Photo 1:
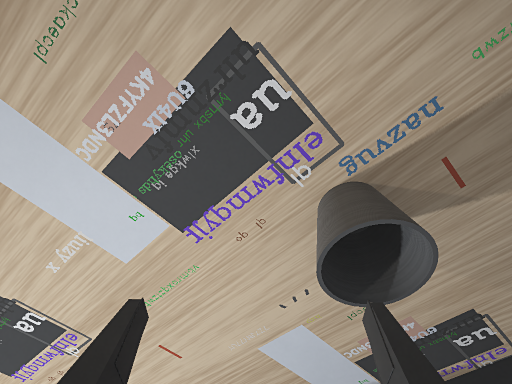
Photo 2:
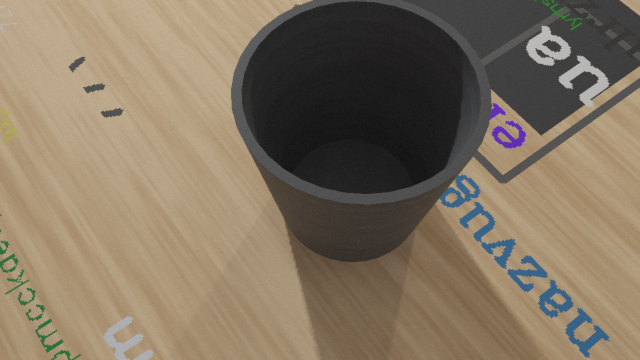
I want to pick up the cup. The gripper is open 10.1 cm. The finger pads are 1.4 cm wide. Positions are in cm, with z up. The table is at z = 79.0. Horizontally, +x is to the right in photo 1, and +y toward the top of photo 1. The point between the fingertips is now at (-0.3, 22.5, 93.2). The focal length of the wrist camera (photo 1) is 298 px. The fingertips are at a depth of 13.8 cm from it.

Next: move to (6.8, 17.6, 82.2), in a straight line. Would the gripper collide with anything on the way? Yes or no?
Yes

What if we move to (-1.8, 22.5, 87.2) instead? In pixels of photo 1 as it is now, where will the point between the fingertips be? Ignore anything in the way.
(233, 228)

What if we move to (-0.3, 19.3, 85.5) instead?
(257, 248)
